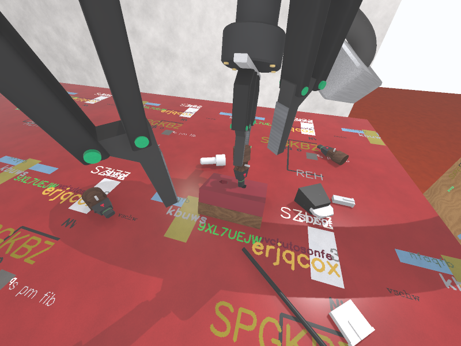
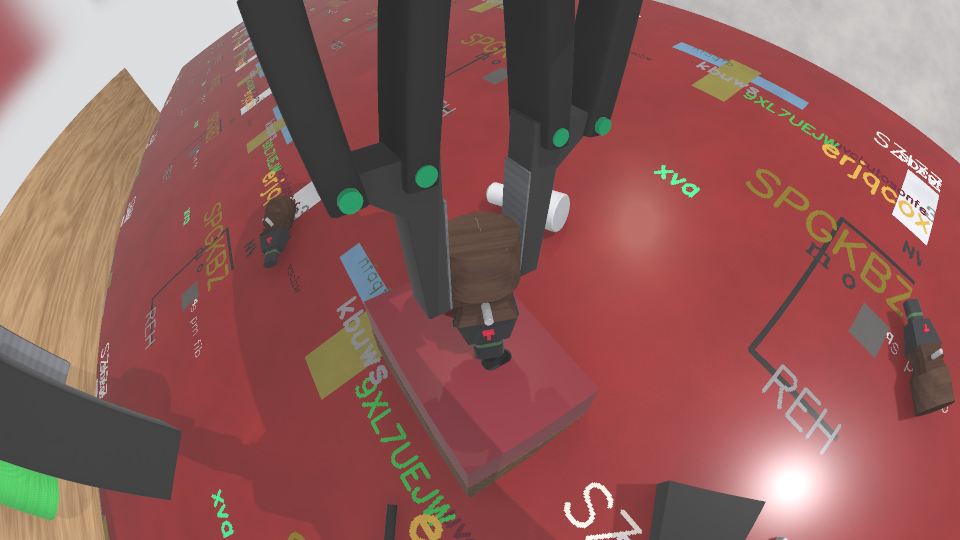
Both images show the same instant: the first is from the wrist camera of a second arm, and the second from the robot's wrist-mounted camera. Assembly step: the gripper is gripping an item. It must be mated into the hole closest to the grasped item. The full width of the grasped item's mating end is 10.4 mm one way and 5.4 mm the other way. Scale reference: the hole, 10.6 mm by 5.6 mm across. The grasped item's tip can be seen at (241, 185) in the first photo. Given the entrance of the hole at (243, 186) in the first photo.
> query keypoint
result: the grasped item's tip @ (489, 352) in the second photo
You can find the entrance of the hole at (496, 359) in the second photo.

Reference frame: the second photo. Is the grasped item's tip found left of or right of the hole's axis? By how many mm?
2.7 mm left
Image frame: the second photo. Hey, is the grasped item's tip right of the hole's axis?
no
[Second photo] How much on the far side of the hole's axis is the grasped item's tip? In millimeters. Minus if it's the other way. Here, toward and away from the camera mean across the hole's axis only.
2.0
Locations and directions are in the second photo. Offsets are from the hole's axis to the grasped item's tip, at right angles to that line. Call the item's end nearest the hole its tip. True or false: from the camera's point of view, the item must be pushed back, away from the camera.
False
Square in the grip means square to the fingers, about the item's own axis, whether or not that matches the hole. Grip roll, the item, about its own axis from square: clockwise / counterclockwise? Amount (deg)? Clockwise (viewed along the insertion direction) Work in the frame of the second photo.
24° clockwise
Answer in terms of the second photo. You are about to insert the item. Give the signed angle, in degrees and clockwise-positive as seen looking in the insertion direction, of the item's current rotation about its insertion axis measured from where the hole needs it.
+24°
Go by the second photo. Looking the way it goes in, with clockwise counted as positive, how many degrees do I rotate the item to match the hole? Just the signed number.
-24
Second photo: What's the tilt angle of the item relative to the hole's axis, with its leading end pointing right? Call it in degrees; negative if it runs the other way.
6
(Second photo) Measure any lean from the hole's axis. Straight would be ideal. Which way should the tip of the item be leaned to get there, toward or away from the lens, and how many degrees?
Away from the lens, 3°
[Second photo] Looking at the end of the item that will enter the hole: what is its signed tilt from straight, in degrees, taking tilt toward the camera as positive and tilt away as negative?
3°
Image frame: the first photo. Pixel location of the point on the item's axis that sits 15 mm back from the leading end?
(241, 174)
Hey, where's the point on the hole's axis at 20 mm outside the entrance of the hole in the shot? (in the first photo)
(245, 172)
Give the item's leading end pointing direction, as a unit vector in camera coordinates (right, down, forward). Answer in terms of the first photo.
[0.01, 0.93, 0.38]
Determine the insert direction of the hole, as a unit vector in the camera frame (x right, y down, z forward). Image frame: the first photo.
[-0.11, 0.93, 0.35]
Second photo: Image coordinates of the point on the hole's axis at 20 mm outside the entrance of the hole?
(499, 325)
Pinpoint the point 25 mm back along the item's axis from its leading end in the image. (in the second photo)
(484, 304)
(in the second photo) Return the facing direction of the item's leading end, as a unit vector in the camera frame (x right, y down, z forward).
[0.08, 0.74, 0.67]
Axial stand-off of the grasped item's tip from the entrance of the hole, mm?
0.9 mm
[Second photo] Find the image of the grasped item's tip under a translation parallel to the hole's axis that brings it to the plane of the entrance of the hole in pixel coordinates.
(489, 353)
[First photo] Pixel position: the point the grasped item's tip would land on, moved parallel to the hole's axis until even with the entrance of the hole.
(241, 186)
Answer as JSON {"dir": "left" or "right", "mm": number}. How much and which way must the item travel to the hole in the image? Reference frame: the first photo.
{"dir": "right", "mm": 3.3}
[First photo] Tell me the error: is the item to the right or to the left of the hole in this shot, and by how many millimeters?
To the left, 3.3 millimeters
